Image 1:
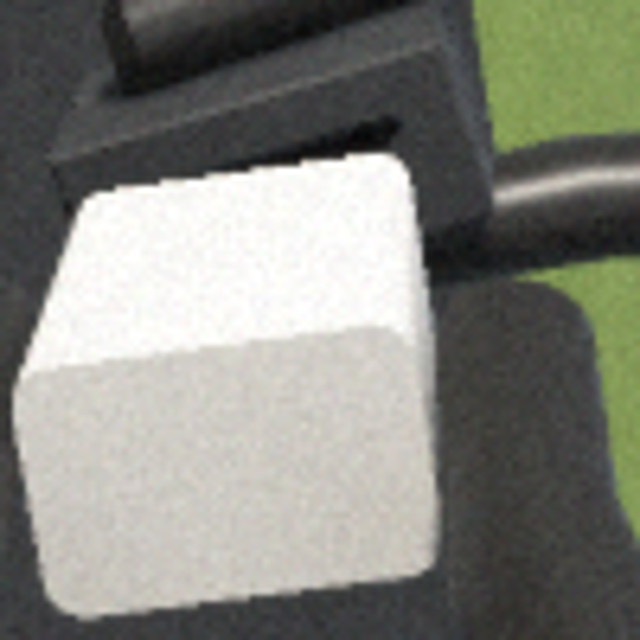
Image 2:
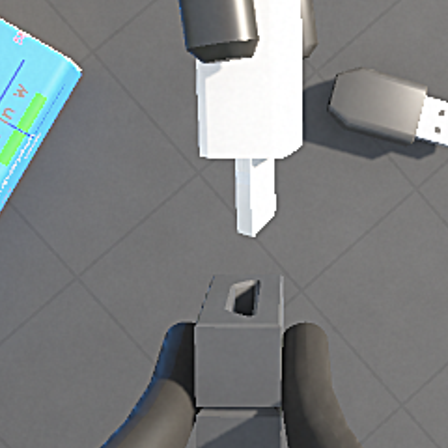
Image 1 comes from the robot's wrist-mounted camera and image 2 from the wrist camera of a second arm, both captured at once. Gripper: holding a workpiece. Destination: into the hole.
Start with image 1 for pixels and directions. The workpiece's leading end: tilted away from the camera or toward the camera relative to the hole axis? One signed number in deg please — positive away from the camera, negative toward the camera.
-0.8
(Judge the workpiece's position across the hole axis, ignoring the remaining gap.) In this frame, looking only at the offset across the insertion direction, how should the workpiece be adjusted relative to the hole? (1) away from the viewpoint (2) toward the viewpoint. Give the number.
1
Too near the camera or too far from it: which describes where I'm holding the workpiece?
Too near the camera.
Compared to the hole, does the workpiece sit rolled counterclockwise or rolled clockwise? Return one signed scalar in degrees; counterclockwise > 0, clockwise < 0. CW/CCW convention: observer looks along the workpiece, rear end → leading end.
-9.3
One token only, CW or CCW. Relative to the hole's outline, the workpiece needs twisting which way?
CCW
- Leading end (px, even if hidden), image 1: [265, 212]
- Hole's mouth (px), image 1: [270, 187]
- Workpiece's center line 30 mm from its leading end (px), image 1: [237, 406]
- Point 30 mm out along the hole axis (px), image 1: [239, 351]
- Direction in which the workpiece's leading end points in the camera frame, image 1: [0.03, -0.21, 0.98]
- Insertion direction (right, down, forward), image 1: [0.04, -0.19, 0.98]
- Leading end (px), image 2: [255, 224]
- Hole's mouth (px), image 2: [243, 296]
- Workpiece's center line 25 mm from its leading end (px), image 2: [252, 63]
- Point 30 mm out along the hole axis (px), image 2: [242, 110]
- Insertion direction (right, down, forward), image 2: [-0.01, 0.98, 0.19]
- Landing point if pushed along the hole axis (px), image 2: [255, 298]
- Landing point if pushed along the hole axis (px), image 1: [276, 155]
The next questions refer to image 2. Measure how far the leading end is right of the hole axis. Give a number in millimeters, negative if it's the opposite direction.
2
